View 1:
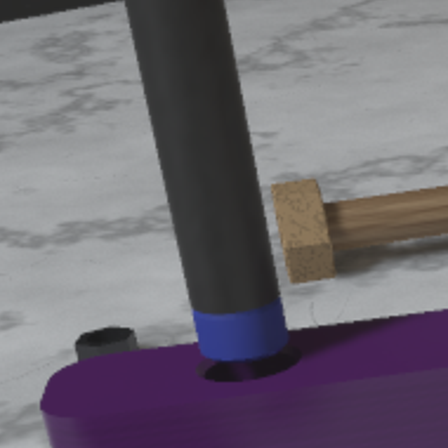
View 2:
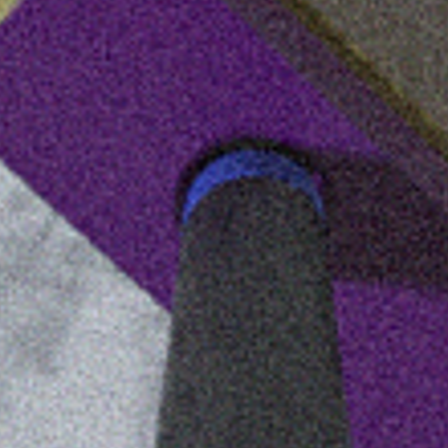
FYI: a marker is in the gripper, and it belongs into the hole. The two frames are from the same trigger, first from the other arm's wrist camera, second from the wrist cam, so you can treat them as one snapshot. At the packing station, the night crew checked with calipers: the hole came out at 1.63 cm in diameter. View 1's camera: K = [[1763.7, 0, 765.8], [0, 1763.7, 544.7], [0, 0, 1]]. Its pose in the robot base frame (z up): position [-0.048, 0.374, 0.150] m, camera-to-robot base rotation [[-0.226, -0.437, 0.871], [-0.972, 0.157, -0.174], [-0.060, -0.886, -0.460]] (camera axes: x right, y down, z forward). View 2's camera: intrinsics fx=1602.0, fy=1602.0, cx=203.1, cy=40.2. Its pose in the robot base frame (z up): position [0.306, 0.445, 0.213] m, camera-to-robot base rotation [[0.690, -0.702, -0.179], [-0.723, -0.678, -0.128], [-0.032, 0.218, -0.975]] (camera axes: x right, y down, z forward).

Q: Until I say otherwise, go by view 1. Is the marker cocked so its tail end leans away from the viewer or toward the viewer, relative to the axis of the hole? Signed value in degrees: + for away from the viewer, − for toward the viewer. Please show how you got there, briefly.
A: If it were straight, the marker would be seen about 71° from end-on
It's seen about 71° from end-on
Its tail end leans 71 - 71 = 0°
Answer: 0

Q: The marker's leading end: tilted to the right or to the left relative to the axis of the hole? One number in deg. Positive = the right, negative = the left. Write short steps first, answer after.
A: Leading end at [245, 349]
50 mm back along its center line: [188, 67]
If it were straight, that would be at [186, 67]
The difference has a component of 1.4 px to the right
At about 6.25 px/mm, that's 1.4 / 6.25 = 0.2 mm
Its tail end leans asin(0.2 / 50) = 0° that way
Answer: 0
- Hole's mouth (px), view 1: [249, 362]
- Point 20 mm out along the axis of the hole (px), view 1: [227, 255]
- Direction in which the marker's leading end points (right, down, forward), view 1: [0.05, 0.88, 0.46]
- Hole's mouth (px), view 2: [254, 207]
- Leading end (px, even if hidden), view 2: [253, 214]
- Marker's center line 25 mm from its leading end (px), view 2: [253, 299]
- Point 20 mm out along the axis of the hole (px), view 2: [254, 270]
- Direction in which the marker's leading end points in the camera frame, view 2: [0.03, -0.23, 0.97]
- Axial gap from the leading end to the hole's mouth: 2.5 mm
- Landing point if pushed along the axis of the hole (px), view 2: [254, 207]
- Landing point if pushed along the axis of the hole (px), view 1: [248, 362]

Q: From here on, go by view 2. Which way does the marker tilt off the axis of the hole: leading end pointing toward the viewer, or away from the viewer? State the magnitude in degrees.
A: 0 degrees
